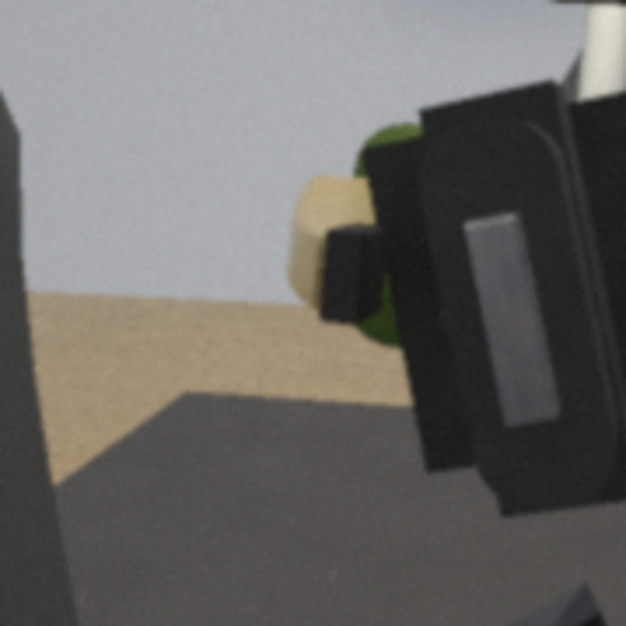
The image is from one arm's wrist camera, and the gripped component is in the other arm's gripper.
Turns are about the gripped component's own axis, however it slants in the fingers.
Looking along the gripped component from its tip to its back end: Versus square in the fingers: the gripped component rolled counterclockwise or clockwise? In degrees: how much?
17° counterclockwise
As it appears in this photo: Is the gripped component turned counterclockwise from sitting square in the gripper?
yes
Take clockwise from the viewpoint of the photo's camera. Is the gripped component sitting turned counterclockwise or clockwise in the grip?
counterclockwise
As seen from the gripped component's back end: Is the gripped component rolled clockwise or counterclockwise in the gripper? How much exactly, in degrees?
17° clockwise
